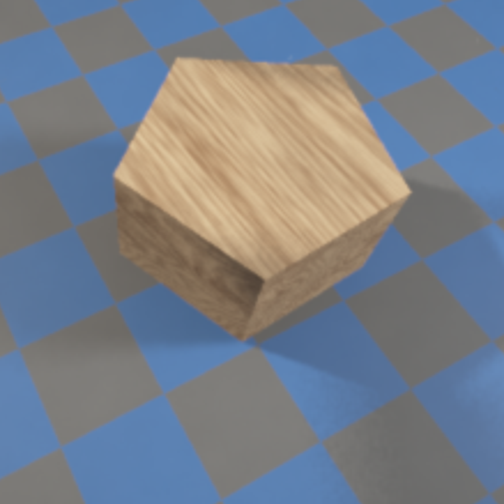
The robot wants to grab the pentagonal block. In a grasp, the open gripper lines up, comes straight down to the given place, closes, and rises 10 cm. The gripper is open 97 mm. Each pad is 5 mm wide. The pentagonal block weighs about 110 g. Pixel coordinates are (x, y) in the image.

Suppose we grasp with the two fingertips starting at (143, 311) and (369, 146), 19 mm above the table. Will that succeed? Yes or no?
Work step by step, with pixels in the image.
Way in: clear.
The fingers overlap it by 23 mm from their tips.
Width at the pads: 66 mm
Once gripped, the pads press on it about 20° from head-on.
Weight: about 110 g
Center of mass: (249, 190), 11 mm horizontally from the middle of where it's gripped
The pads can hold that.
Answer: Yes
